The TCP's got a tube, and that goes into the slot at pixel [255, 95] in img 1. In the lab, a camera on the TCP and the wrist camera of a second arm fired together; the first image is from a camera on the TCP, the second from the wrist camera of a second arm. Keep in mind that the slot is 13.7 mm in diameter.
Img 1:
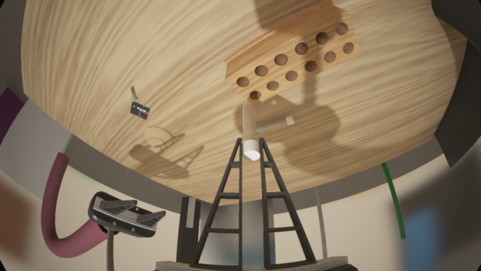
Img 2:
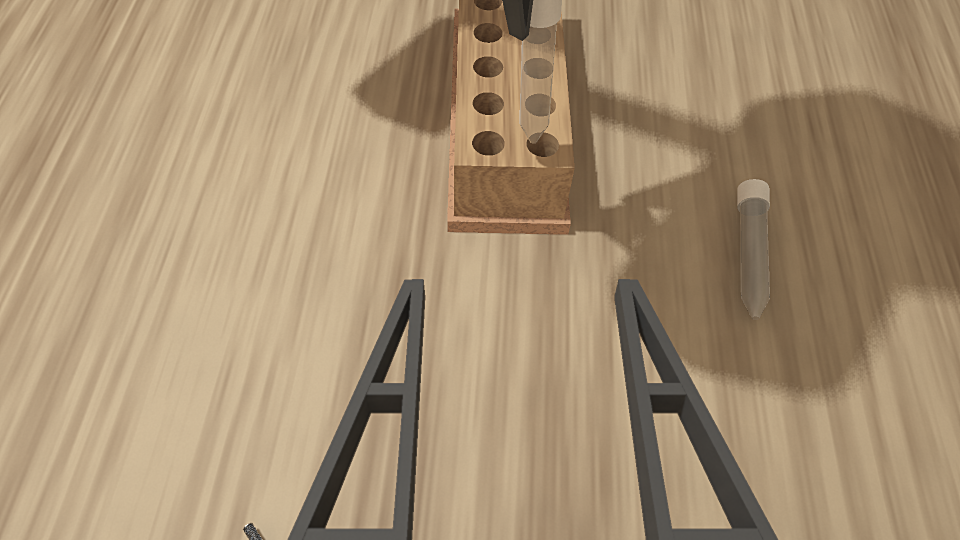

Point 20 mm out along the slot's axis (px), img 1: (256, 107)
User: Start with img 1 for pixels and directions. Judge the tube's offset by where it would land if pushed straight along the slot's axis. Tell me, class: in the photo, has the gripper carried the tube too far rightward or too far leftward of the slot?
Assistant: It has carried it too far leftward.
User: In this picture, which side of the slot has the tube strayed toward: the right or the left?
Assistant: It has strayed toward the left.
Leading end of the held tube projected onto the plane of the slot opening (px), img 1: (247, 95)
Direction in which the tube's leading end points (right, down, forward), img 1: [-0.01, -0.75, 0.67]
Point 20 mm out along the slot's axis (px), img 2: (547, 110)
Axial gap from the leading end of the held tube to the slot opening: 9.4 mm
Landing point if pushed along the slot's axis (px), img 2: (531, 156)
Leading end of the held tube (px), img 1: (248, 101)
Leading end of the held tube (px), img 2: (533, 141)
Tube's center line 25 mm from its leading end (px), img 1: (248, 116)
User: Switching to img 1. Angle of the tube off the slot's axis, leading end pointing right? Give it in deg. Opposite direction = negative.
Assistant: -1
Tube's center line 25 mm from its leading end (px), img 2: (535, 93)
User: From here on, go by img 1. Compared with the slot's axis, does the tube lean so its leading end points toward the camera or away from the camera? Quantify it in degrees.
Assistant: Away, 4°
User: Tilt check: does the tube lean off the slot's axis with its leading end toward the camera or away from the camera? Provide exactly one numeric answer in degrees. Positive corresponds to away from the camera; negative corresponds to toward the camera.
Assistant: 4
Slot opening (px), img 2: (542, 144)
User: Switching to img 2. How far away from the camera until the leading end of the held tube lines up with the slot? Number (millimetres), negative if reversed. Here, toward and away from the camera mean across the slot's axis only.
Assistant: 7.3
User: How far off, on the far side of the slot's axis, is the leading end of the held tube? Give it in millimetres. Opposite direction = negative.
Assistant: -7.3
